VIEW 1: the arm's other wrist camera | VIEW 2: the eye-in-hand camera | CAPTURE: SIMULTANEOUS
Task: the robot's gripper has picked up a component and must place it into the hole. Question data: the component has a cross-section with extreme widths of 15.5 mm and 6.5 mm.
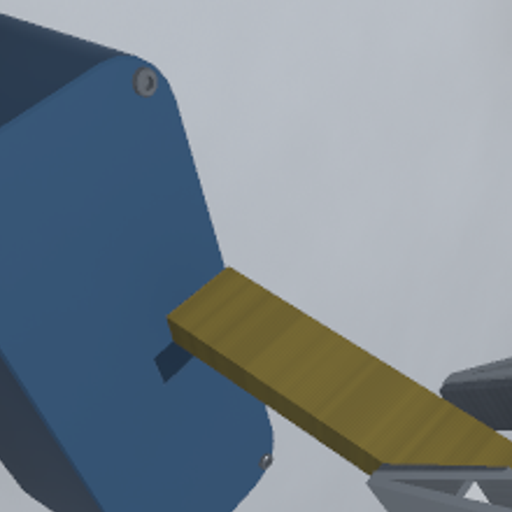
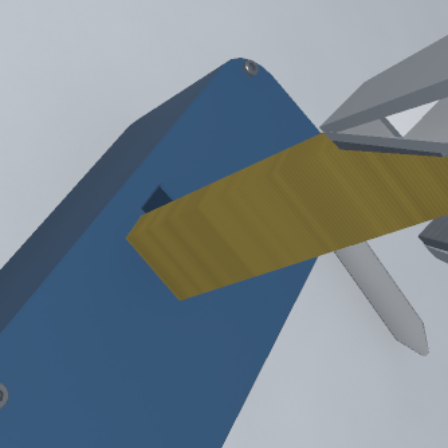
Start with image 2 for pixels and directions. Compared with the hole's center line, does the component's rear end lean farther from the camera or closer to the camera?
Farther
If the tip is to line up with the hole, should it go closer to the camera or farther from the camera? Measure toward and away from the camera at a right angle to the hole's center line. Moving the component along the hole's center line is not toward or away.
Farther
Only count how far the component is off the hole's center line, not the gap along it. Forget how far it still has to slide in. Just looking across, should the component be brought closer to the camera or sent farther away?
farther away
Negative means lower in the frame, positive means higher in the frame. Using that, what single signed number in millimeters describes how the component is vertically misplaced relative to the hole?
-4 mm
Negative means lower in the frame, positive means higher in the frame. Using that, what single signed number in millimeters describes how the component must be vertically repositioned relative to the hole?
+4 mm
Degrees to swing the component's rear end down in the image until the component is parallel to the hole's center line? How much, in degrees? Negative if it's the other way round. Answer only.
0
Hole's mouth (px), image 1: (189, 345)
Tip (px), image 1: (200, 302)
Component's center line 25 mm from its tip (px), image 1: (306, 372)
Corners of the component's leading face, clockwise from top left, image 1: (165, 316), (227, 265), (232, 290), (172, 340)
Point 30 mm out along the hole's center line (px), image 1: (311, 407)
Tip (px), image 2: (159, 258)
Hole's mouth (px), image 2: (178, 226)
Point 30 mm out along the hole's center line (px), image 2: (284, 181)
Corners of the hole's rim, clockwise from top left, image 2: (160, 185), (212, 242), (196, 267), (143, 208)
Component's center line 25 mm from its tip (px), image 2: (263, 217)
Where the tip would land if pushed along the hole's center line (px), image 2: (142, 264)
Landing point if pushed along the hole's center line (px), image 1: (177, 292)
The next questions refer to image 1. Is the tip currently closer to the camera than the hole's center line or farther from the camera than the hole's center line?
Closer
